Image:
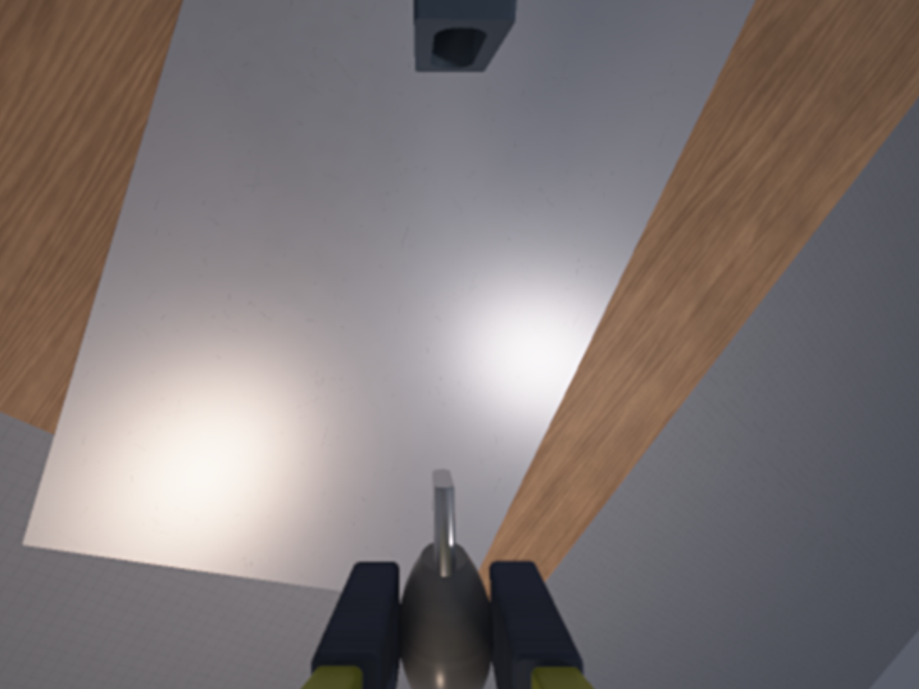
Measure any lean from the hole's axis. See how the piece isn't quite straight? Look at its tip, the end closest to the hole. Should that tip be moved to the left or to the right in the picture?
Right

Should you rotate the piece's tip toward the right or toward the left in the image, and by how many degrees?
Toward the right, 2°

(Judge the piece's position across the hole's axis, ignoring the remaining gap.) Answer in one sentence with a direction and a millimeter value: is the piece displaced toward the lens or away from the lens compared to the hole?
It is displaced 1.5 mm away from the lens.

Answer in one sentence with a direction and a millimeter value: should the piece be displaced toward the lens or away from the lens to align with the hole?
It should be displaced 1.5 mm toward the lens.

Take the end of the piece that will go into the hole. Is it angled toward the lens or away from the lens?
Away from the lens

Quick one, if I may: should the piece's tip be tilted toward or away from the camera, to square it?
Toward
